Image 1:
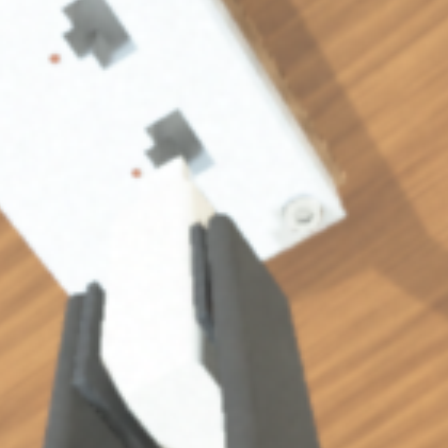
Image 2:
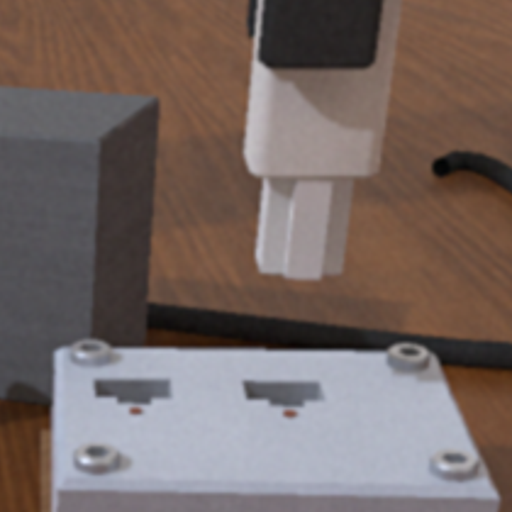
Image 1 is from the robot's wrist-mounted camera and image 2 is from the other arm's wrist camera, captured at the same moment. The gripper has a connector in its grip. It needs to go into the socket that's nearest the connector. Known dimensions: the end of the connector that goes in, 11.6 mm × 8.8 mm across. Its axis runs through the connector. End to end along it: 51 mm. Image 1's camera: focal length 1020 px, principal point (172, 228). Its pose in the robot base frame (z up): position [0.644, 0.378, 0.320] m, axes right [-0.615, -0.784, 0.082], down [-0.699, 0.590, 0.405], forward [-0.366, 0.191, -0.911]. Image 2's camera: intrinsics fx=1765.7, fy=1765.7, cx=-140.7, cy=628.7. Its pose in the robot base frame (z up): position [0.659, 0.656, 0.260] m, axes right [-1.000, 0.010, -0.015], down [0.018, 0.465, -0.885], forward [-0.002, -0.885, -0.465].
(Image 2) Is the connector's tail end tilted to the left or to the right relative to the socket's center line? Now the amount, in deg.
0°
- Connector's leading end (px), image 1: (182, 199)
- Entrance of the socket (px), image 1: (180, 146)
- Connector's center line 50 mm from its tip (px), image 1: (191, 411)
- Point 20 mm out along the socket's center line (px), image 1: (182, 199)
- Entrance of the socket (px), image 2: (283, 390)
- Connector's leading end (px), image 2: (298, 266)
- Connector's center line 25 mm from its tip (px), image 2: (318, 95)
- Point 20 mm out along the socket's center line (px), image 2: (297, 266)
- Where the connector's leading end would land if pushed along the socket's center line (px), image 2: (283, 390)
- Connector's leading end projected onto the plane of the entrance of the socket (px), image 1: (180, 146)
